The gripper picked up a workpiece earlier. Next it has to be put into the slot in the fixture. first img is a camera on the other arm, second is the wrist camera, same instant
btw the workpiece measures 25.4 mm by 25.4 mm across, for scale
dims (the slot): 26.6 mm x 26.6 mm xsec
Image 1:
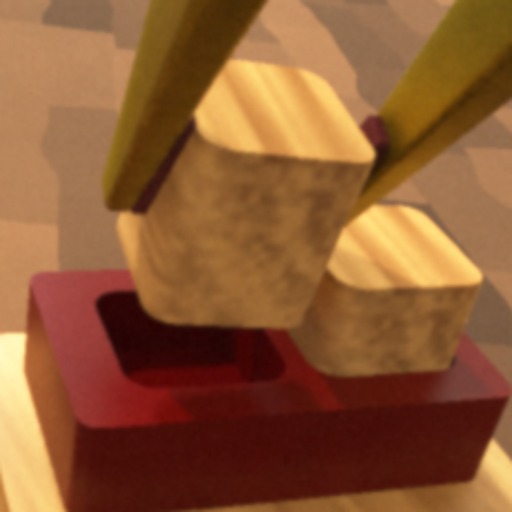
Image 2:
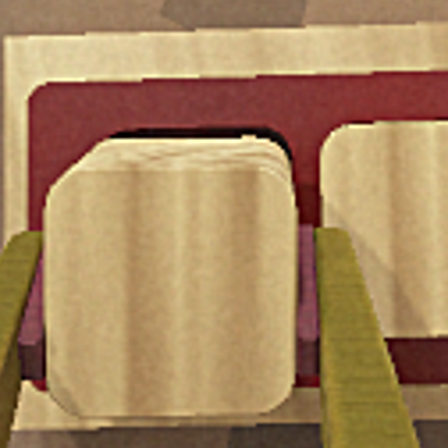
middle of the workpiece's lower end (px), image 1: (207, 271)
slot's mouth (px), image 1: (188, 334)
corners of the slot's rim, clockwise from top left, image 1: (88, 291), (237, 286), (296, 379), (129, 390)
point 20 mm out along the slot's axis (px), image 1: (209, 223)
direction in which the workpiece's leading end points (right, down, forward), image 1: [-0.24, 0.73, 0.64]
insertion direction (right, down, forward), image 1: [-0.13, 0.80, 0.58]
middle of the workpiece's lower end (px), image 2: (187, 241)
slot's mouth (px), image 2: (194, 227)
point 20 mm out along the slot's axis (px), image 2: (170, 237)
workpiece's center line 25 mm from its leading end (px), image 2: (173, 285)
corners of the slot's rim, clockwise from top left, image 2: (94, 130), (292, 124), (297, 327), (95, 332)
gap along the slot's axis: 12.2 mm
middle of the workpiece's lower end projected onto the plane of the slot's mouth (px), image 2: (200, 234)
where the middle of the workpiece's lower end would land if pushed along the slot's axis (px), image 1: (194, 337)

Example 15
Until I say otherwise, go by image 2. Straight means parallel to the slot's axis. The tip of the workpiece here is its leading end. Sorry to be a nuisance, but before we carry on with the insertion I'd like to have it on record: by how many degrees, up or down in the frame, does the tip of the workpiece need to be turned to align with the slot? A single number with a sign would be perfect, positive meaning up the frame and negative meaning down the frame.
-7°

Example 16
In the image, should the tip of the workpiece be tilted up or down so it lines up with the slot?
down

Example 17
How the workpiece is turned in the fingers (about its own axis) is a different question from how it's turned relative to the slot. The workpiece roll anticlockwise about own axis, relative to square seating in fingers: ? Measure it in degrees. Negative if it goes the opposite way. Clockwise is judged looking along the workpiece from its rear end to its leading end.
0

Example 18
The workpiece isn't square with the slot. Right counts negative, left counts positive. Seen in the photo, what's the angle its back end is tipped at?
-5°

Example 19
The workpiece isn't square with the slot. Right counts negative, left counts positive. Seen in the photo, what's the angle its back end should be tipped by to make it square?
5°

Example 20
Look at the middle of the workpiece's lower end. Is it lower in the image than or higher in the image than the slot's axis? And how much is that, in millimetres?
lower, 0.9 mm

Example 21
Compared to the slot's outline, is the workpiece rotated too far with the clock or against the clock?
with

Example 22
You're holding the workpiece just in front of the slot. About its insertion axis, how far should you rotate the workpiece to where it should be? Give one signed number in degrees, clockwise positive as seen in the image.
-2°
